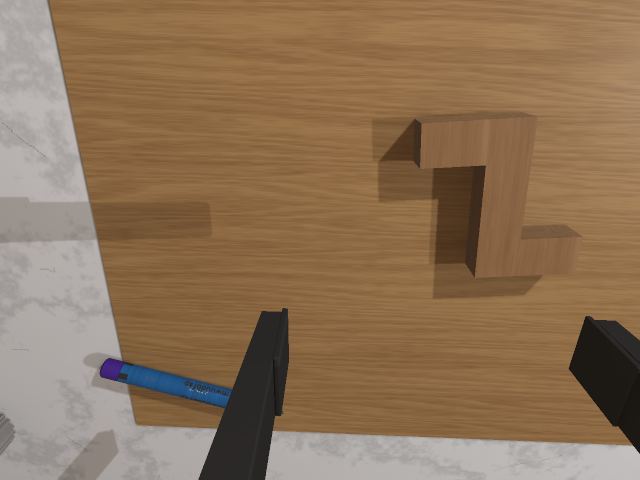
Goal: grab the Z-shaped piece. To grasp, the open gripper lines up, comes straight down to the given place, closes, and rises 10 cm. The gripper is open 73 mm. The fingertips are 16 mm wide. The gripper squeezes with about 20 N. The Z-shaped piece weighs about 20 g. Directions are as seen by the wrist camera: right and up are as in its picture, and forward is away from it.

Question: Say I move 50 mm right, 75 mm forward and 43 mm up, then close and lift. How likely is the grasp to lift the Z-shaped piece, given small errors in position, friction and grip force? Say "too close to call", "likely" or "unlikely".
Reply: likely

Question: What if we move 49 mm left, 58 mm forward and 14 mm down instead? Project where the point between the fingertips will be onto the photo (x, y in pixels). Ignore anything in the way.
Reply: [268, 338]

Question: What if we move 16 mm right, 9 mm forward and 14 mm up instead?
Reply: [479, 282]
